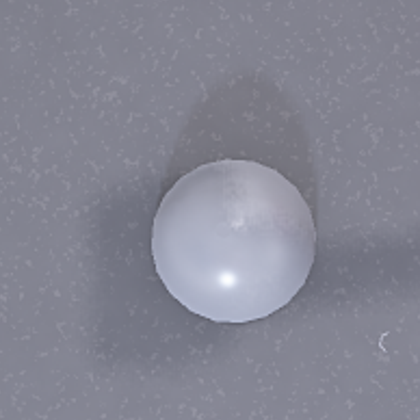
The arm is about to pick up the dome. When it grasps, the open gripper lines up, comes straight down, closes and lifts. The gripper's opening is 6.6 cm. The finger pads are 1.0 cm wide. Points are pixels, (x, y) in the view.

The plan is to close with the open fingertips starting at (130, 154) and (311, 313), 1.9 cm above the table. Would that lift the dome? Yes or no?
No
